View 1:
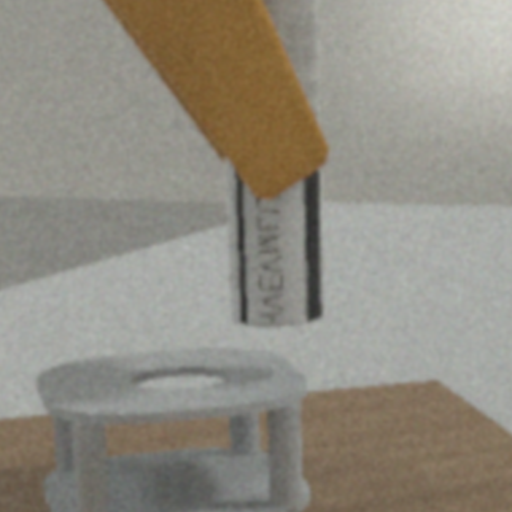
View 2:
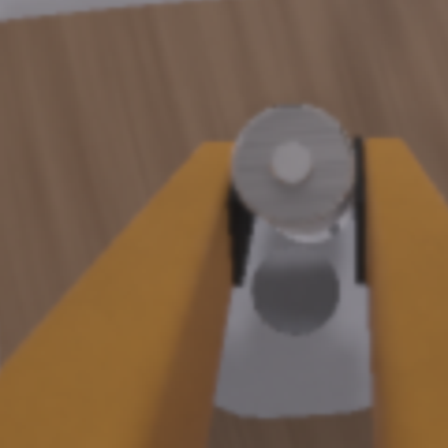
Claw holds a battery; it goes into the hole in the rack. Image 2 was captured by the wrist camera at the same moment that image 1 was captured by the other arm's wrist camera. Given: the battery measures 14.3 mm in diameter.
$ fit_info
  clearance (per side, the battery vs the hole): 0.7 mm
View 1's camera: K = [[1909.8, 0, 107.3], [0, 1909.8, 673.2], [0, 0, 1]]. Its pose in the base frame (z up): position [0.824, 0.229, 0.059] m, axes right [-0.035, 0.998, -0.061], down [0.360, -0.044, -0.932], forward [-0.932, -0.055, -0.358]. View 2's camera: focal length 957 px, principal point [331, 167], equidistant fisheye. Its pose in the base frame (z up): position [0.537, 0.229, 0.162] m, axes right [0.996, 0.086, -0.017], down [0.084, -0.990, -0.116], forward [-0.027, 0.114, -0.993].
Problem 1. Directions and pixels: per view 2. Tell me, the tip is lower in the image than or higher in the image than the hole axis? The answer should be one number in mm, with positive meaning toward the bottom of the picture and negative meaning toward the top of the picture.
-15

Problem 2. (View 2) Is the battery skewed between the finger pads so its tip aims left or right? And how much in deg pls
0.0°
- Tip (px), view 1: [277, 318]
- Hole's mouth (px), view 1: [180, 377]
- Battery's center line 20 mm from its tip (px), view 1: [273, 185]
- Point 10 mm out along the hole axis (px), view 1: [177, 313]
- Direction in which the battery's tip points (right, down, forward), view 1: [0.06, 0.93, 0.36]
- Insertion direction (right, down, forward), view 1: [0.06, 0.93, 0.36]
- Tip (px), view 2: [309, 200]
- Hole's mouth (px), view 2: [295, 290]
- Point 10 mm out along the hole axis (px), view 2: [292, 291]
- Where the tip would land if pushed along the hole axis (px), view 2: [311, 204]
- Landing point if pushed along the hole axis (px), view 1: [279, 374]

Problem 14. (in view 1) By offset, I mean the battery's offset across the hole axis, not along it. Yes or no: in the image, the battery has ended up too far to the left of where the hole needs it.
No

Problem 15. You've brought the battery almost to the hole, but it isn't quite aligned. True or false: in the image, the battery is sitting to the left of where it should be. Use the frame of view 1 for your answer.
False
